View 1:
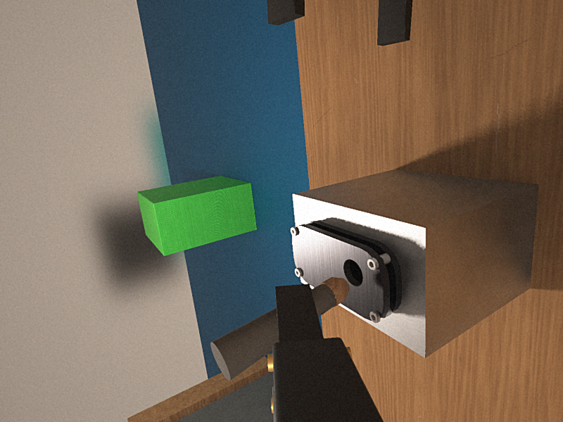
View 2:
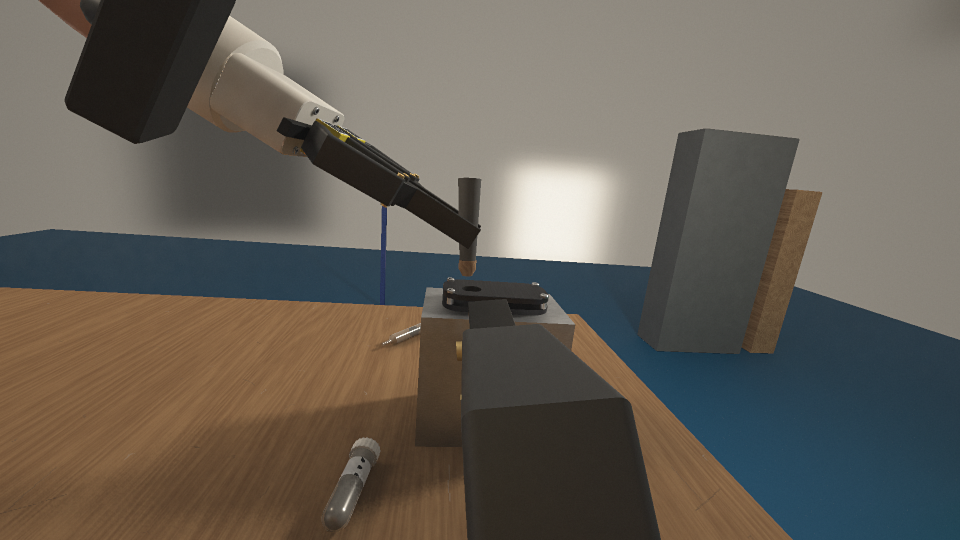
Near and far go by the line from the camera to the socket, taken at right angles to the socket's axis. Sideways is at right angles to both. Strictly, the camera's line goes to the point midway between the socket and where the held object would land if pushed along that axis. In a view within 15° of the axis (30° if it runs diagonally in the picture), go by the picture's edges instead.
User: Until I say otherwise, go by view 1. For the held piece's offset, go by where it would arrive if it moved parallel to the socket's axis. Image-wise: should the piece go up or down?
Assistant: Up
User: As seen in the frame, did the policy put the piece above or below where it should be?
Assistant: Below
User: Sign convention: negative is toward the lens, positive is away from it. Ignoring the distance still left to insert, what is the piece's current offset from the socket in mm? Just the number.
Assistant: -2.1
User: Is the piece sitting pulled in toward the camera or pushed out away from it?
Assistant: Pulled in toward the camera, 2.1 mm.
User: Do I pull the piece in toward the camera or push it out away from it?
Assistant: Push it out away from the camera, 2.1 mm.
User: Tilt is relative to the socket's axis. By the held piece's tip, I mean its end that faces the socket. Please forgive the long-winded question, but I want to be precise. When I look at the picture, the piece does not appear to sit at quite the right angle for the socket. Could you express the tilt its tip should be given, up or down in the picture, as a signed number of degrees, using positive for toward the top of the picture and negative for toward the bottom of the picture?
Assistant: -7°
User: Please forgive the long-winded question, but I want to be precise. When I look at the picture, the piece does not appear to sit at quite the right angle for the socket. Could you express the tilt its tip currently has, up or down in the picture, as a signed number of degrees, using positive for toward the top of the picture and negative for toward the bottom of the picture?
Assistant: +7°
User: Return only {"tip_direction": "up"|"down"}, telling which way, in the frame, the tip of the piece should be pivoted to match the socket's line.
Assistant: {"tip_direction": "down"}
